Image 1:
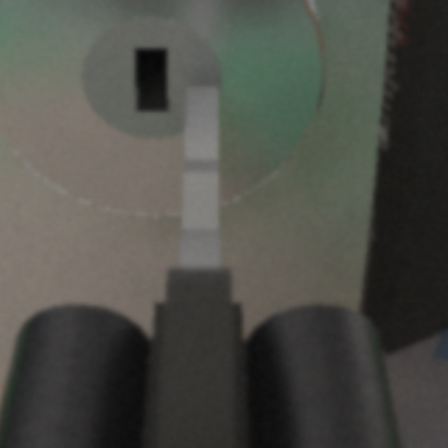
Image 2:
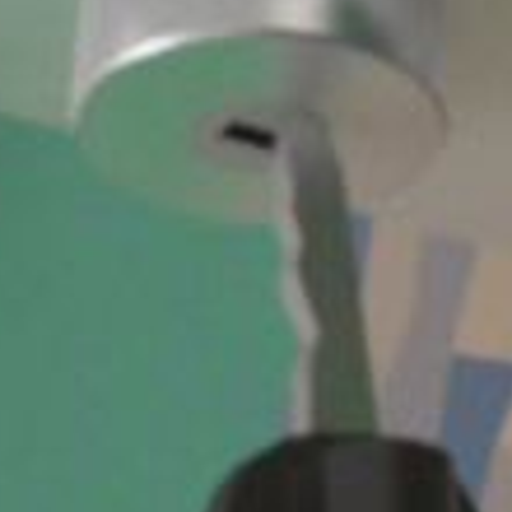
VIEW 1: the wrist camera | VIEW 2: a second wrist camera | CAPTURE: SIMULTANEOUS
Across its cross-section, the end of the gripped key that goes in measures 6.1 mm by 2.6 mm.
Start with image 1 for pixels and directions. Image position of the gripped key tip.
x=202, y=94
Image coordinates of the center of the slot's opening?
x=151, y=80
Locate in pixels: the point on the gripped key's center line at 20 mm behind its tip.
x=200, y=268
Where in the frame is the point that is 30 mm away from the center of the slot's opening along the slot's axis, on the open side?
x=127, y=315
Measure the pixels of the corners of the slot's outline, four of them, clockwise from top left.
x=133, y=47, x=167, y=47, x=168, y=111, x=135, y=111
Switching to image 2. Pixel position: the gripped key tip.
x=295, y=129
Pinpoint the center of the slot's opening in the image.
x=259, y=137
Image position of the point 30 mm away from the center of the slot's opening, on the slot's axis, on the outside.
x=251, y=501
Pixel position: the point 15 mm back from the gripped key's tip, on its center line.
x=318, y=311
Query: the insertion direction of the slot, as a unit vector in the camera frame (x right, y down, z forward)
[0.00, -0.84, 0.54]
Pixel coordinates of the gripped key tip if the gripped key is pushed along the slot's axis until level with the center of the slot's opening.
x=295, y=116
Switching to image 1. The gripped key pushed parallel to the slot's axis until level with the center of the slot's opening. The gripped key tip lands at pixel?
x=202, y=88
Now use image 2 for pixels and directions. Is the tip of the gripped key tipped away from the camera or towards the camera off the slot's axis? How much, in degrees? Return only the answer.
4° towards
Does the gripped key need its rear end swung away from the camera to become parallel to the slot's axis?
No
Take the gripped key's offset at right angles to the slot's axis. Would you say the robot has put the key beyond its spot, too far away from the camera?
No
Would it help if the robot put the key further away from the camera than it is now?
Yes
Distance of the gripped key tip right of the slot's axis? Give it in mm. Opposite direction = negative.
2.8
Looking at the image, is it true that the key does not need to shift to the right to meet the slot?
Yes
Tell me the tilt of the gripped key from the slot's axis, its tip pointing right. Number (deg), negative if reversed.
-7
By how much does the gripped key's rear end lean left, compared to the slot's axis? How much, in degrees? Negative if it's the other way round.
-7
